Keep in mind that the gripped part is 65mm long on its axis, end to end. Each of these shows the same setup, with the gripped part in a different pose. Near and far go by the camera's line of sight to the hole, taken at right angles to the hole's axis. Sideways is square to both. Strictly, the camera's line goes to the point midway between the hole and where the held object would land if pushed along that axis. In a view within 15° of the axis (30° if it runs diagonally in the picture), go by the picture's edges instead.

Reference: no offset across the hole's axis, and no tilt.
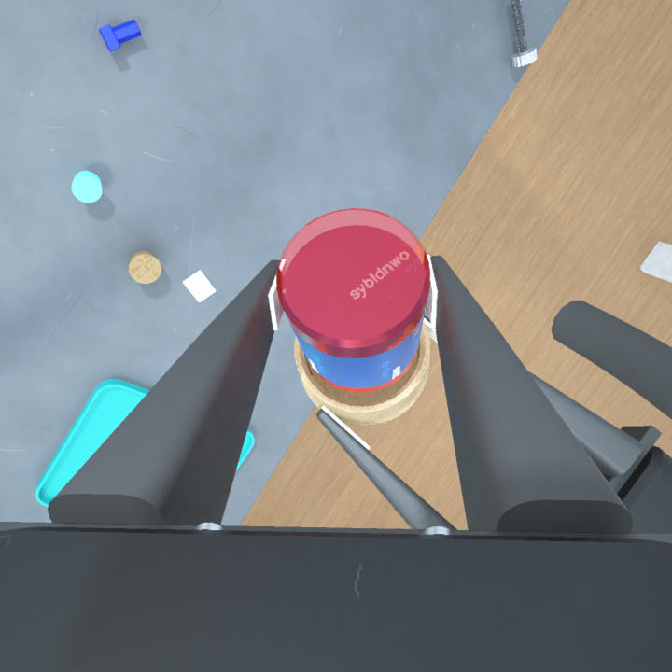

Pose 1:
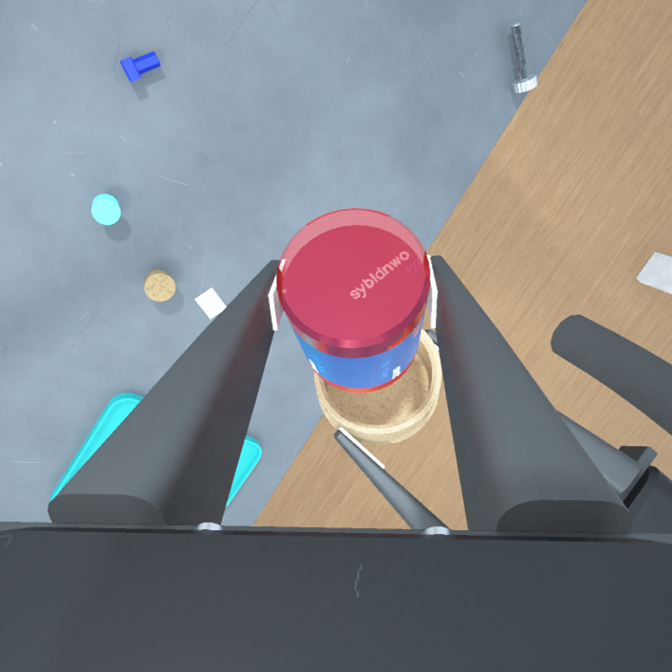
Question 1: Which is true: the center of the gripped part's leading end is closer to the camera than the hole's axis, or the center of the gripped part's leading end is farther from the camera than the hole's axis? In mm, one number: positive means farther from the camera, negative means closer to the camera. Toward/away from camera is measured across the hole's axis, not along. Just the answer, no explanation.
7
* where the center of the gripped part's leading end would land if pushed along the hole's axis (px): [362, 358]

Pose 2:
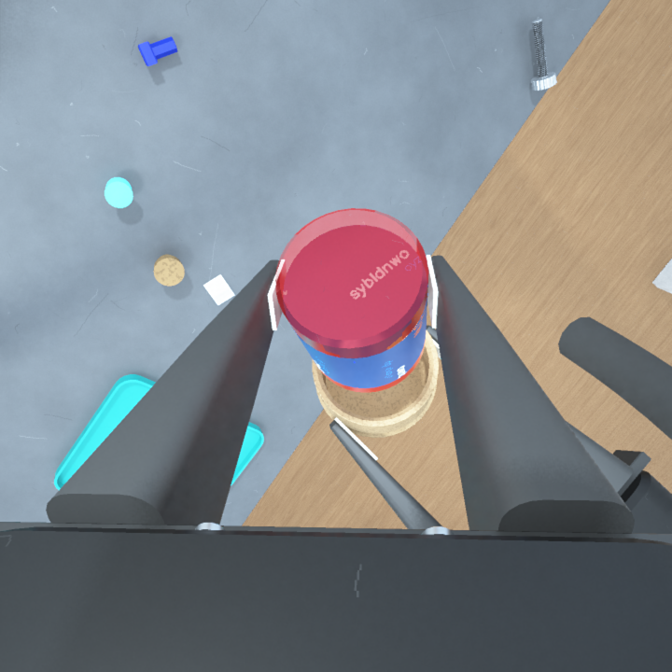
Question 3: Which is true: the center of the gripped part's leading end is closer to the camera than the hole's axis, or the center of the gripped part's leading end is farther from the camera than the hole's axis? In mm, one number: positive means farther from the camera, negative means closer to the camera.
3
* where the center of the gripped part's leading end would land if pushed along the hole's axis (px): [369, 357]

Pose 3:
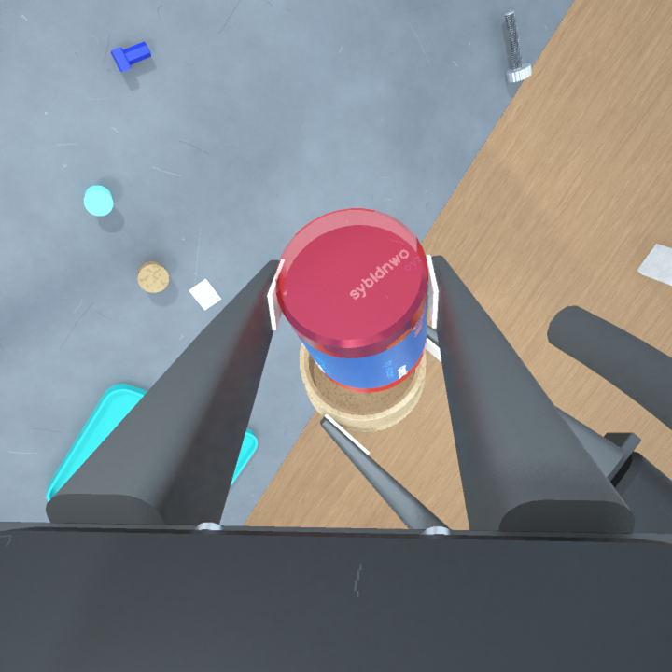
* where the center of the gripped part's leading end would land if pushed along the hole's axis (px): [370, 356]

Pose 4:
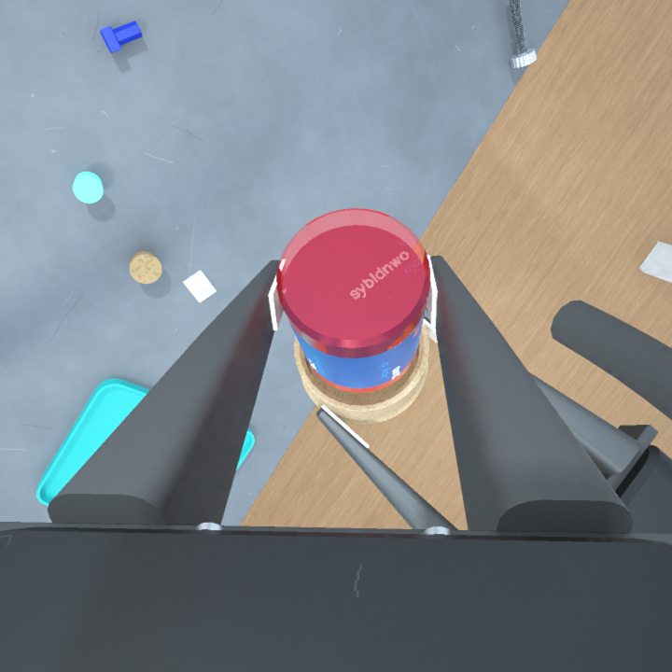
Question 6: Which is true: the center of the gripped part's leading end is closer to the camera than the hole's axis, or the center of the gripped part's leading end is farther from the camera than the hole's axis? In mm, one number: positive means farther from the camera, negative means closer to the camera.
-1
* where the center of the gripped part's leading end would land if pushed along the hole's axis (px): [361, 345]

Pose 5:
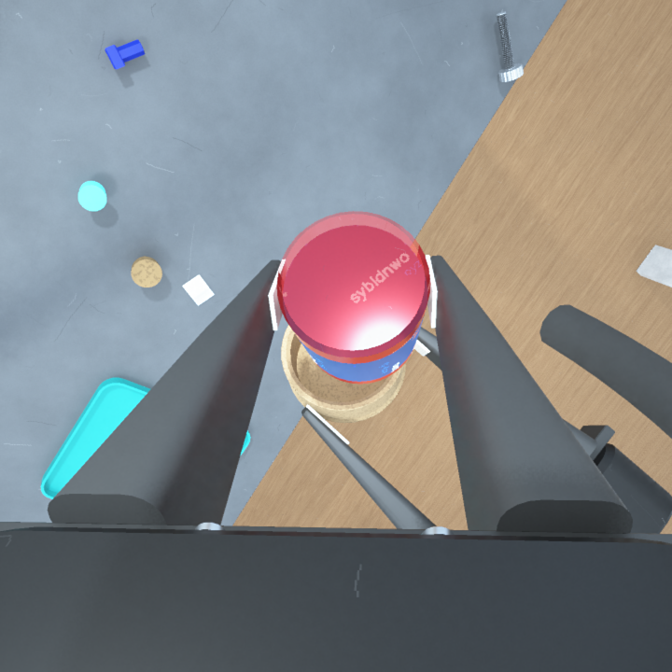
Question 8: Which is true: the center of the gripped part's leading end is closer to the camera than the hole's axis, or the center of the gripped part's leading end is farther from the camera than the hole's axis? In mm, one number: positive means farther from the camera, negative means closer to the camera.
-2
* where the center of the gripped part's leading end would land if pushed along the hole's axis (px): [363, 349]

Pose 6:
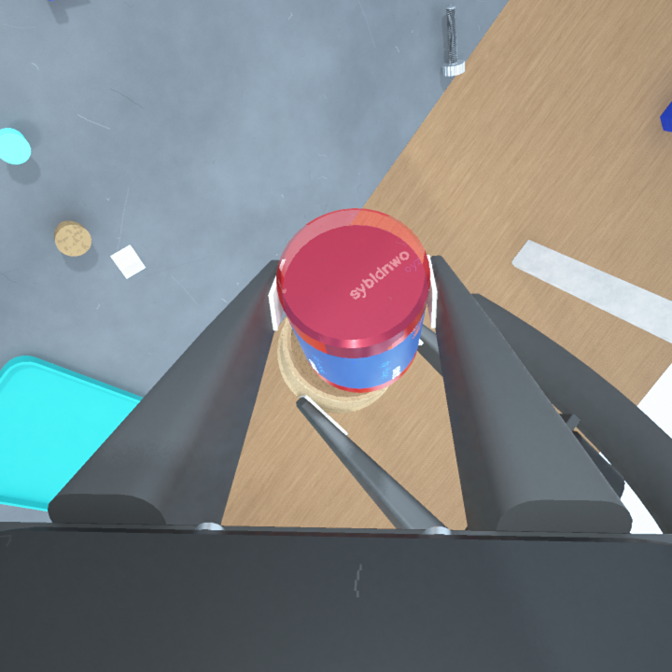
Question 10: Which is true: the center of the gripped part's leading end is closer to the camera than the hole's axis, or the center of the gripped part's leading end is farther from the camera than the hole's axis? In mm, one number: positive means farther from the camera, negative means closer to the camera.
-5
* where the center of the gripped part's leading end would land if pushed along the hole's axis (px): [350, 353]

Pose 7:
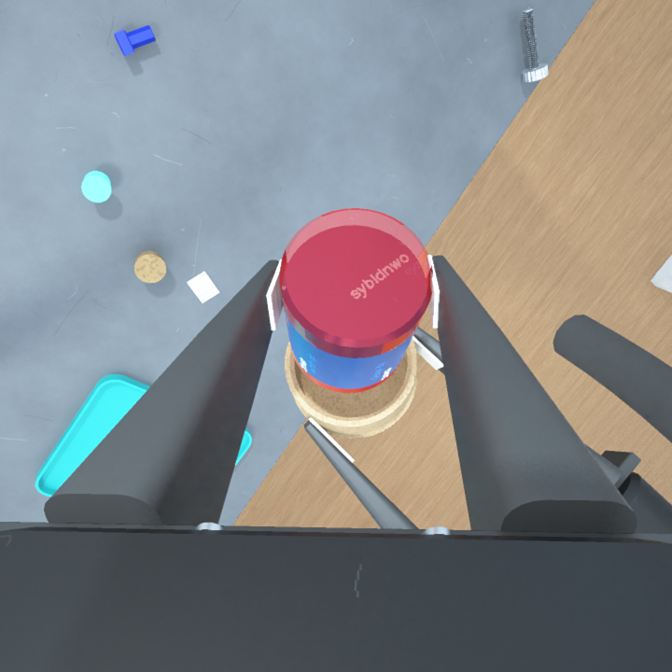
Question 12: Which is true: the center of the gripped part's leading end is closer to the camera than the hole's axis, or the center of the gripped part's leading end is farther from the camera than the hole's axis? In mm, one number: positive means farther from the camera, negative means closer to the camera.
5
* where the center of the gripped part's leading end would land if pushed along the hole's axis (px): [350, 350]
